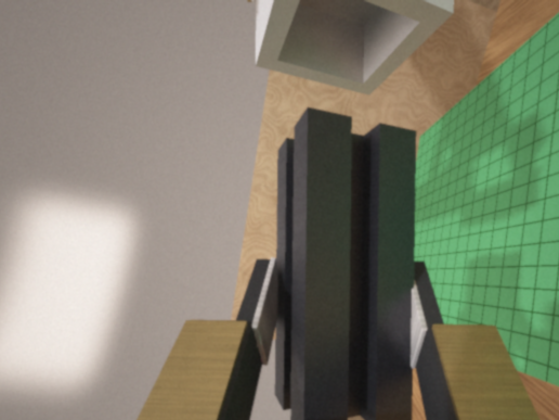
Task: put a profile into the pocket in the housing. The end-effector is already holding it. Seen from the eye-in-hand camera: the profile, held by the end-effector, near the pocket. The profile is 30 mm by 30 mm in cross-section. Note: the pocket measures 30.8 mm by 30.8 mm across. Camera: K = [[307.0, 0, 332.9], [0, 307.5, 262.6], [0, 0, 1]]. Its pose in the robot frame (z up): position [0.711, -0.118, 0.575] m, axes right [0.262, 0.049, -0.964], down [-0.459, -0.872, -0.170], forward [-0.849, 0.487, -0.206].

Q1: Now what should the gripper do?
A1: It's lined up and straight, so guide it straight in.

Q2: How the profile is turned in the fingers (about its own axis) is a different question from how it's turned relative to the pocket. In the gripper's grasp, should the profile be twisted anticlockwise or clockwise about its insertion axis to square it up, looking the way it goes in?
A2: Anticlockwise

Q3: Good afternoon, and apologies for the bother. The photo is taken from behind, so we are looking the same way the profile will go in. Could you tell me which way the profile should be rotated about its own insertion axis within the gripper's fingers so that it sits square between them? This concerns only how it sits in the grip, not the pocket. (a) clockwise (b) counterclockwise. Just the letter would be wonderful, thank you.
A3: b

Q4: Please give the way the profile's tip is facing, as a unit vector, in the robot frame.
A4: [0.47, 0.87, 0.16]

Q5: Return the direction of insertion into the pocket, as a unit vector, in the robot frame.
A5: [0.47, 0.87, 0.16]

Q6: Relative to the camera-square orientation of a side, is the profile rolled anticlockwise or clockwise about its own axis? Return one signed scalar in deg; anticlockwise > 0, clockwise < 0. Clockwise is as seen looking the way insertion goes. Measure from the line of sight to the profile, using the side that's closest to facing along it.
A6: -24

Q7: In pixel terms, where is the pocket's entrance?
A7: (341, 42)

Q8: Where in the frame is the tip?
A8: (340, 141)

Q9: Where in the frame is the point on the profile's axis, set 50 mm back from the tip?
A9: (338, 314)

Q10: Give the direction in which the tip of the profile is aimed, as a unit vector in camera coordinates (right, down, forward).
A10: [0.01, -1.00, -0.01]

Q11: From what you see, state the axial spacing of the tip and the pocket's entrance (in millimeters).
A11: 28.3 mm

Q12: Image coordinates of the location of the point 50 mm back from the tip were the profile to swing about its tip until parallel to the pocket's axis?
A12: (338, 314)

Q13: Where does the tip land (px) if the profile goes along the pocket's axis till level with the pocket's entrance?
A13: (342, 42)
